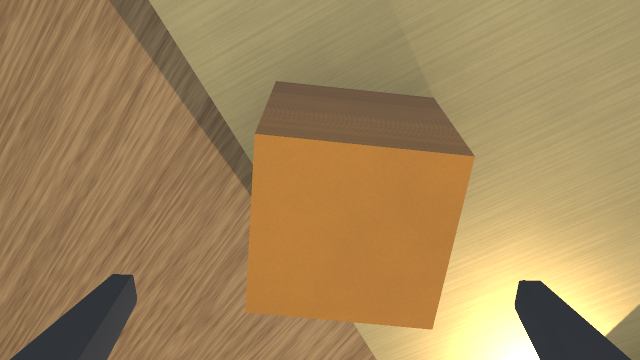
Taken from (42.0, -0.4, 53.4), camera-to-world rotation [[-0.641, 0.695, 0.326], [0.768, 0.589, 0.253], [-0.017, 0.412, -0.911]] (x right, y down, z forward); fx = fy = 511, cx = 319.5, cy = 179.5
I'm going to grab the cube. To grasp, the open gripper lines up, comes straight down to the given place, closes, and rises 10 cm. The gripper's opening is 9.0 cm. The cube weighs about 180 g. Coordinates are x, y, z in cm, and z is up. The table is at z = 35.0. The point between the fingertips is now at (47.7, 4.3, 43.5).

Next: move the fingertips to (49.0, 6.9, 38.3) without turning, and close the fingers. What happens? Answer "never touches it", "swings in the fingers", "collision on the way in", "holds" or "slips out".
holds

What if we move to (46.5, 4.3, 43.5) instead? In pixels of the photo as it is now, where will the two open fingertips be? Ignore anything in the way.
(163, 254) and (557, 259)

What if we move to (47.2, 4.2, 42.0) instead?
(163, 240) and (511, 244)
